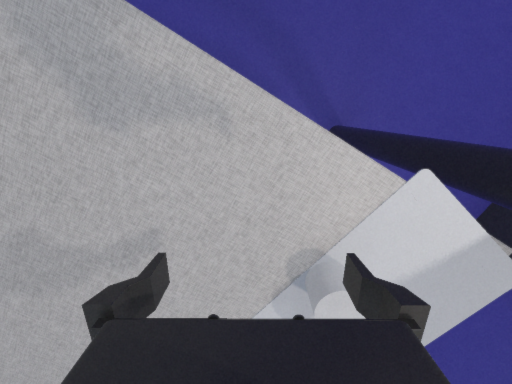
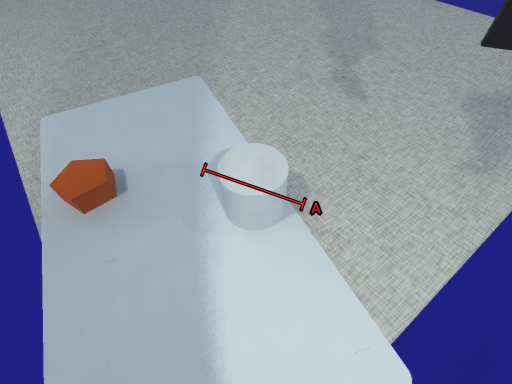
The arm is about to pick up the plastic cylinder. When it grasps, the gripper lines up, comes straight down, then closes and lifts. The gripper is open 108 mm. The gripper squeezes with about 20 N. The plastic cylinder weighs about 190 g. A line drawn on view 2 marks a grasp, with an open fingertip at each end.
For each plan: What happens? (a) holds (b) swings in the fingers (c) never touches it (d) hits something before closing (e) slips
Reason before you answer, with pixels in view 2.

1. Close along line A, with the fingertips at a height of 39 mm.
Open fingertips: [203, 169] and [303, 204]
Way in: clear.
The fingers overlap it by 20 mm from their tips.
Width at the pads: 66 mm
Once gripped, the pads press on it head-on.
Weight: about 190 g
Center of mass: [253, 187], 7 mm horizontally from the middle of where it's gripped
The pads can hold that.
Answer: a
